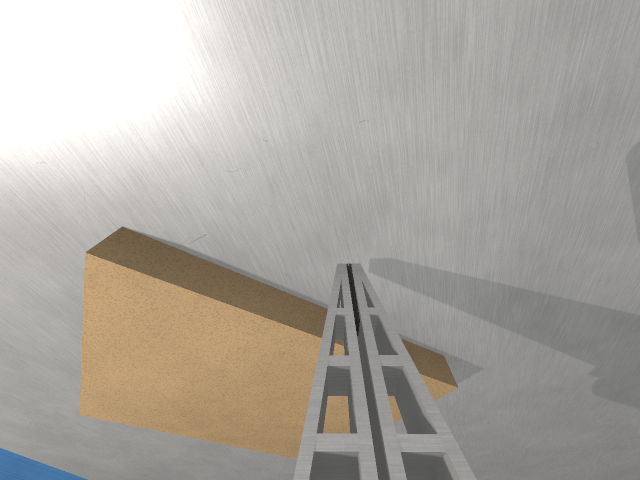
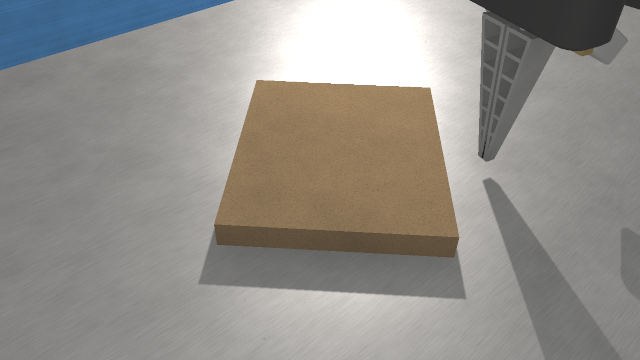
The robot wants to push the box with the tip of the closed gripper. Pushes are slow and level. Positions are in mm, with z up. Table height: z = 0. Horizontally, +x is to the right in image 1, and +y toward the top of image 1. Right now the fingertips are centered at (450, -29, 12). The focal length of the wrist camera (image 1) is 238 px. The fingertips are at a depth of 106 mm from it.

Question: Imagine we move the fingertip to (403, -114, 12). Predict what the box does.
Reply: It slides along with almost no turn.
